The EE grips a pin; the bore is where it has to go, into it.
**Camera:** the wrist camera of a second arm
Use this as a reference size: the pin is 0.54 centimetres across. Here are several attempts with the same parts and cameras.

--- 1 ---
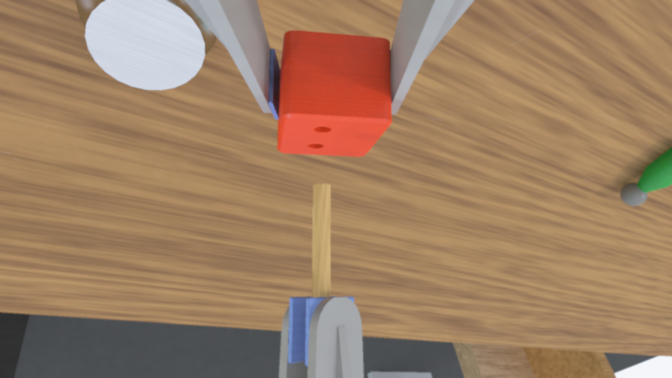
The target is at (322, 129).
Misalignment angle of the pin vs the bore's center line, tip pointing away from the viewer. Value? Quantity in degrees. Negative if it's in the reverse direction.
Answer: 0.0

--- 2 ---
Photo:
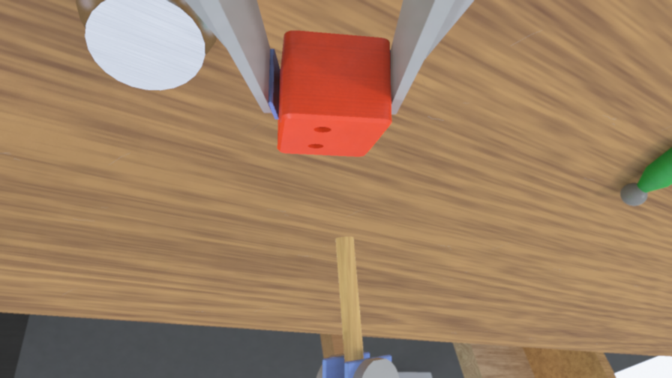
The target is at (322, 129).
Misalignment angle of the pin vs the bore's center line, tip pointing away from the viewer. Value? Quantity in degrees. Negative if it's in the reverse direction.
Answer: 3.2

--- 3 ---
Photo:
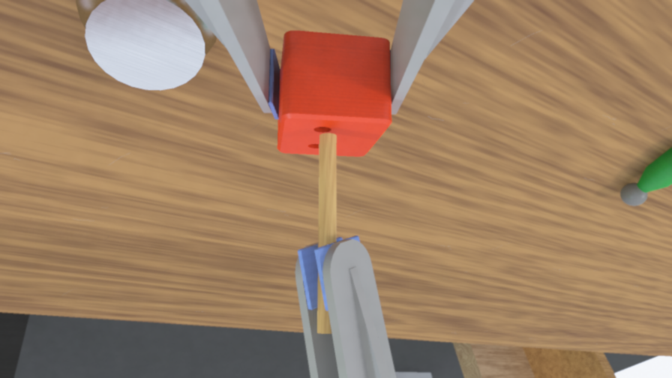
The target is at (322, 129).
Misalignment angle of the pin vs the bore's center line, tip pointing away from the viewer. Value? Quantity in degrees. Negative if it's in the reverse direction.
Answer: 0.0

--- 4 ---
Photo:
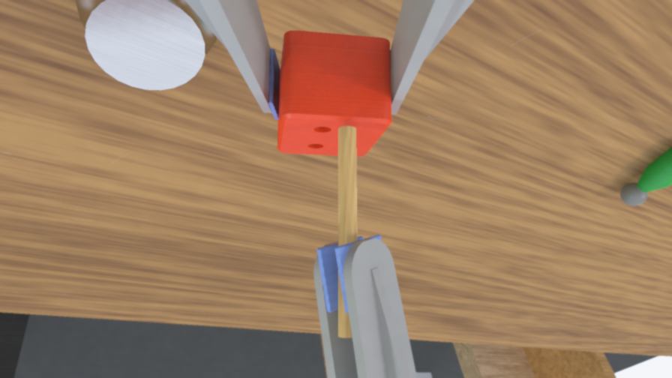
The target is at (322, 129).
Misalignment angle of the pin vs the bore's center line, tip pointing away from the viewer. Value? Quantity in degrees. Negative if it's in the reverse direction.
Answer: -0.5

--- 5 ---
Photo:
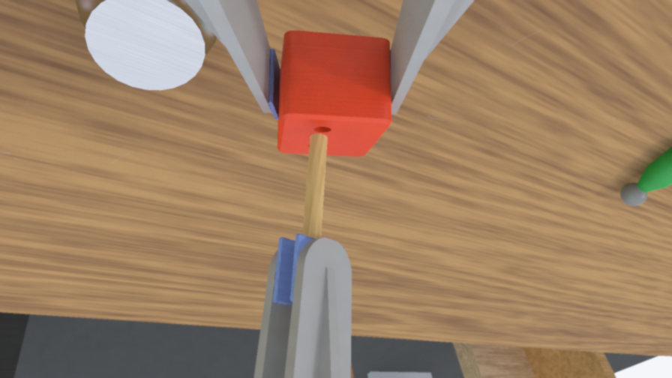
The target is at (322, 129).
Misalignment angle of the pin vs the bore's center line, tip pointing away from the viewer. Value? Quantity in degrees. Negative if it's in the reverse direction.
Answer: 8.6

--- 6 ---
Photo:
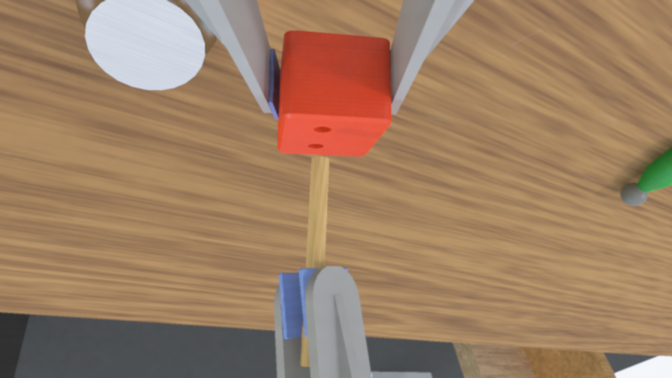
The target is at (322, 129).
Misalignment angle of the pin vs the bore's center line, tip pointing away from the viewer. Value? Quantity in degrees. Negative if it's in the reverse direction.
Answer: 2.3

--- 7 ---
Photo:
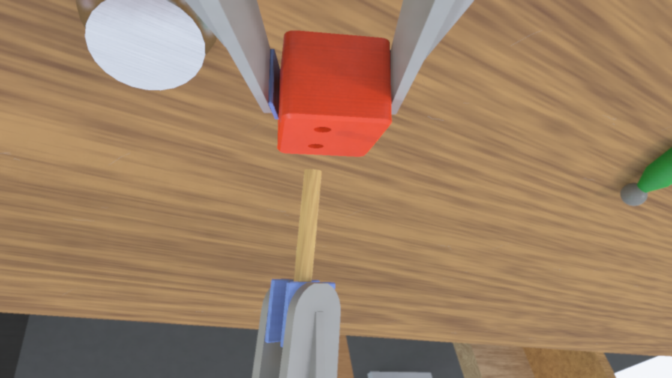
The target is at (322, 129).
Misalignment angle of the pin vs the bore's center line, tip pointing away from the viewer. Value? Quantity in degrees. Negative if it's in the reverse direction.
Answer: -4.3

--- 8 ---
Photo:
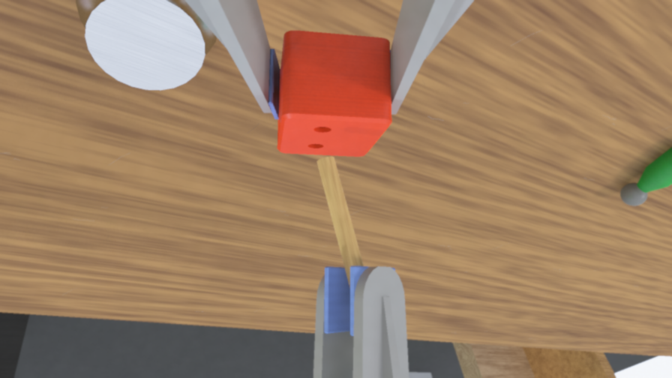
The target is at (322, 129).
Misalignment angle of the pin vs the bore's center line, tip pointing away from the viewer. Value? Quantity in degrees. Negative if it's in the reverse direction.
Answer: 0.8
